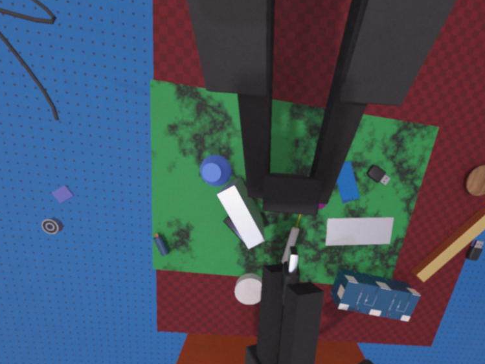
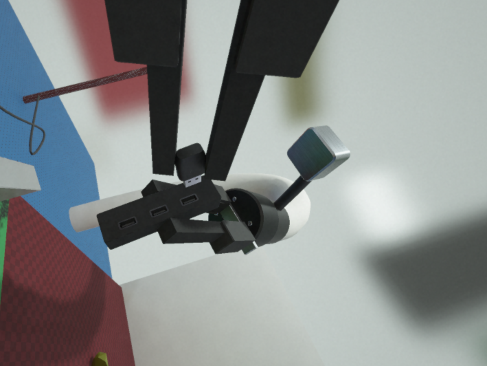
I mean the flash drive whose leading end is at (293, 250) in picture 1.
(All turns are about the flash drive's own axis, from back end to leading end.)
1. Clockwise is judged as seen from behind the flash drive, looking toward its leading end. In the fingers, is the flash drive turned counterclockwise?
Yes
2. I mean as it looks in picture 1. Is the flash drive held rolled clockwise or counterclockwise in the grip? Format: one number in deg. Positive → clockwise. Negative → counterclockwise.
+26
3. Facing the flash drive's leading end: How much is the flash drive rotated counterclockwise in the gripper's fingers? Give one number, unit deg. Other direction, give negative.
-26
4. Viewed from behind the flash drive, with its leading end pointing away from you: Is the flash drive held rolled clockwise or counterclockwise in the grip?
Counterclockwise
